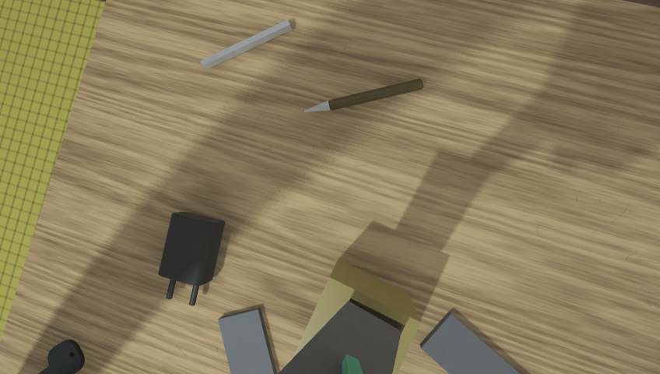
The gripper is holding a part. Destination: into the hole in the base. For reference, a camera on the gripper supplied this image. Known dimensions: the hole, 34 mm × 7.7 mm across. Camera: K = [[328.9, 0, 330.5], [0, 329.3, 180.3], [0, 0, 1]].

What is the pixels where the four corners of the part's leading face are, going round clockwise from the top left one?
(348, 300), (401, 331), (396, 341), (343, 310)
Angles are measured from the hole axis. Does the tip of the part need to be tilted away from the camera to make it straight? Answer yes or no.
no
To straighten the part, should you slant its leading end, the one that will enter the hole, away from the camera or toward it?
toward
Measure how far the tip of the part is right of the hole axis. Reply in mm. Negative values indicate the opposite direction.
-1.6
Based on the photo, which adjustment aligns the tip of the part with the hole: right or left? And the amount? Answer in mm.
1.6 mm right
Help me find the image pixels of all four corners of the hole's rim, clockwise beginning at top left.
(350, 298), (405, 325), (399, 337), (344, 310)
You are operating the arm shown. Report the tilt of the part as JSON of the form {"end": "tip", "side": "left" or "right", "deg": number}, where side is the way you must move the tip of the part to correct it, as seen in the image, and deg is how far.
{"end": "tip", "side": "left", "deg": 9}
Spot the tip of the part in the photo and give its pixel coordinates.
(371, 320)
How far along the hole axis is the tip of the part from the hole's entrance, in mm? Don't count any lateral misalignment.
5.9 mm
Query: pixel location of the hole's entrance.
(374, 317)
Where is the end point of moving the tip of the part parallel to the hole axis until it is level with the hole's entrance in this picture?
(371, 316)
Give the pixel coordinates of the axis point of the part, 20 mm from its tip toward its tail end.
(365, 332)
